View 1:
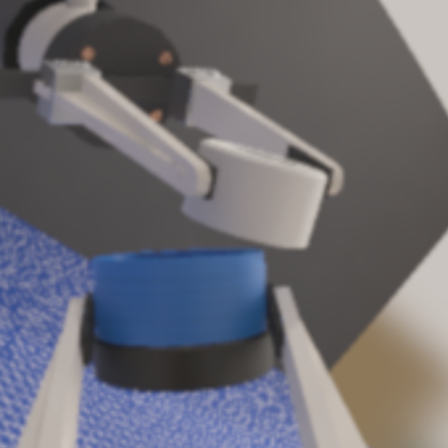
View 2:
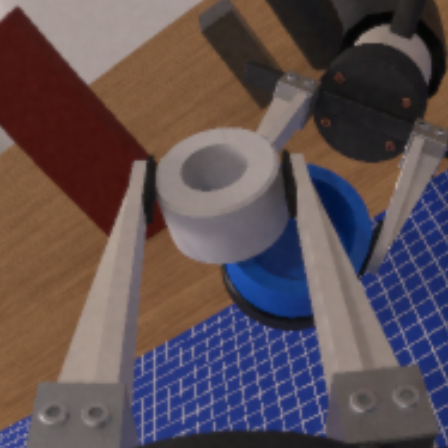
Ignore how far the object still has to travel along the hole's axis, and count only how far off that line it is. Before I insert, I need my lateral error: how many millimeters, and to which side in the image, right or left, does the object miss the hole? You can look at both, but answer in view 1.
19.3 mm, right

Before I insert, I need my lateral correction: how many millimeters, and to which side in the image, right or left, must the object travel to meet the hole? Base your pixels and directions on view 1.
19.3 mm, left

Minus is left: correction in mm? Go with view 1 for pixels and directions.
-19.3 mm

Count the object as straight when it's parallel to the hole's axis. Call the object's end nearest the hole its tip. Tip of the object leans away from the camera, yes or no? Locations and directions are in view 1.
Yes

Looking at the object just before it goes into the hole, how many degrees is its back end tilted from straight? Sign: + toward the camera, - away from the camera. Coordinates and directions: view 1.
+10°

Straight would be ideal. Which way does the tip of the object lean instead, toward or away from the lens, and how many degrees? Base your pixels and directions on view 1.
Away from the lens, 10°

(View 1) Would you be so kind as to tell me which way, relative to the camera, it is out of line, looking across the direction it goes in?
Away from the camera

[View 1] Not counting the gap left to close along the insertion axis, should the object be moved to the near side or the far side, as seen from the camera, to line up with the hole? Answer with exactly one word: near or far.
near

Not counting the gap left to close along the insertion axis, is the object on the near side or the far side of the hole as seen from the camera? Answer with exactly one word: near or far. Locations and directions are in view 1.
far

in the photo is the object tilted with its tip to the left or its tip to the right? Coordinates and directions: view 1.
left
